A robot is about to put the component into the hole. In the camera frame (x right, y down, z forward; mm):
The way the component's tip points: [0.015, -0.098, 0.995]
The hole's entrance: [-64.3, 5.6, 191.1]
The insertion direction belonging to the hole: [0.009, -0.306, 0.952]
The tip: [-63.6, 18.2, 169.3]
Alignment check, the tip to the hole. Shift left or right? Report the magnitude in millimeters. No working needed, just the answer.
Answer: left, 0.9 mm
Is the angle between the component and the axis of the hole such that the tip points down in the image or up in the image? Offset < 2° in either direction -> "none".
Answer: down
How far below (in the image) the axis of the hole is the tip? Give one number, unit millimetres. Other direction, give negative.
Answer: 5.3
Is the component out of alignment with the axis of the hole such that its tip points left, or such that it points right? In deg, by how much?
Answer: 0°
